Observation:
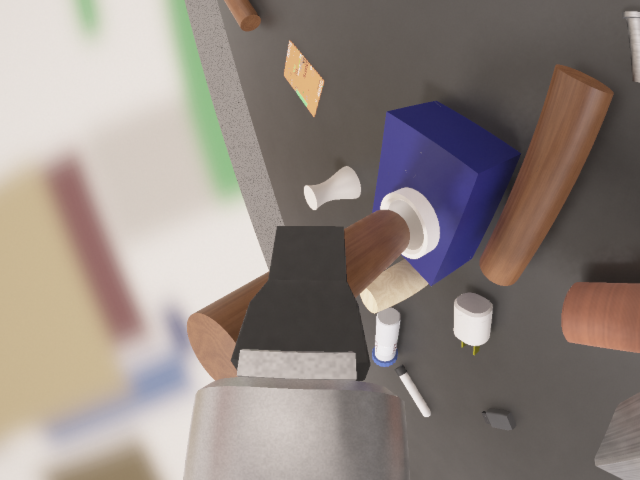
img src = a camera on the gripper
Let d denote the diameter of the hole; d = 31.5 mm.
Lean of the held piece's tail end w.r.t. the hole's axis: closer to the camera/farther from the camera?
Closer
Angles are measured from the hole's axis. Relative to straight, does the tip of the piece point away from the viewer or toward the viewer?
away
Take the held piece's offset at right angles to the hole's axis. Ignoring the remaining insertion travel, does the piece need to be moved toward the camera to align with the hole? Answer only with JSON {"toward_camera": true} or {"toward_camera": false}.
{"toward_camera": false}
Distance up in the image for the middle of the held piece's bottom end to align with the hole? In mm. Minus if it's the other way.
-0.5
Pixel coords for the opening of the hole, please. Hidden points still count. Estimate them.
(402, 226)
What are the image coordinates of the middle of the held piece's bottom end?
(386, 233)
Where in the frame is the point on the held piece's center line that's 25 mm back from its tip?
(366, 248)
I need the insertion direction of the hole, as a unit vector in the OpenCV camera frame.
[0.86, -0.39, 0.35]
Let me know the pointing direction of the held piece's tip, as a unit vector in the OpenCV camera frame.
[0.55, -0.30, 0.78]
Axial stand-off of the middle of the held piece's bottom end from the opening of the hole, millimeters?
14.4 mm
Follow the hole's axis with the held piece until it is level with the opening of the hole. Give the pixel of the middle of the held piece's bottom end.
(405, 224)
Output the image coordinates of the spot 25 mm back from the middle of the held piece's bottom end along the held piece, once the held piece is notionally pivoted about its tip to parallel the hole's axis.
(349, 251)
